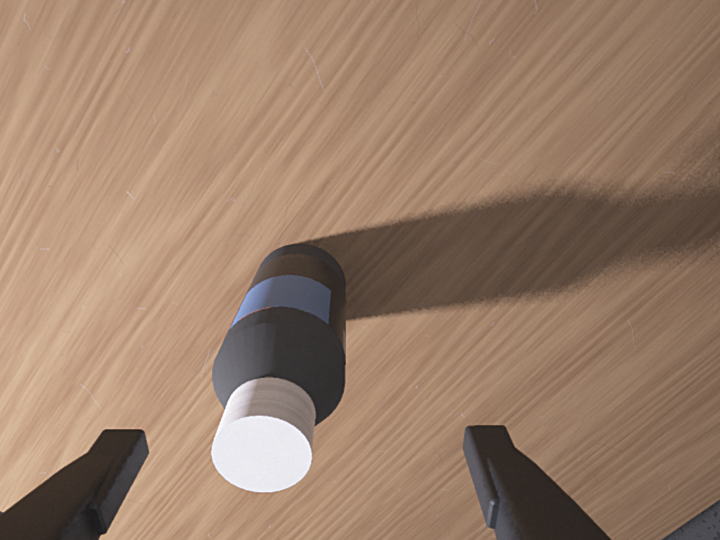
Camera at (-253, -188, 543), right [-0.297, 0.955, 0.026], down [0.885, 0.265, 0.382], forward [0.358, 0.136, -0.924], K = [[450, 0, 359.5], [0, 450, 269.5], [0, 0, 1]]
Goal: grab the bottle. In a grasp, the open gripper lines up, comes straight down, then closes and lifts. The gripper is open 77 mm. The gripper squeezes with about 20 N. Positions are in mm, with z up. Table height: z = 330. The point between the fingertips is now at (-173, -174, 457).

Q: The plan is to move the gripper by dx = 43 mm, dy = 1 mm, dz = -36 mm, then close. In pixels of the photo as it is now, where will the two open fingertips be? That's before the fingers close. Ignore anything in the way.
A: (179, 456) and (397, 454)

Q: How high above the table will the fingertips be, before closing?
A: 90 mm

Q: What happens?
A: The fingers miss it, and close on air.

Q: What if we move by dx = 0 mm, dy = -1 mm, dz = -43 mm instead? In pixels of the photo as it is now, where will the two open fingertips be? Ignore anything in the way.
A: (197, 345) and (429, 343)
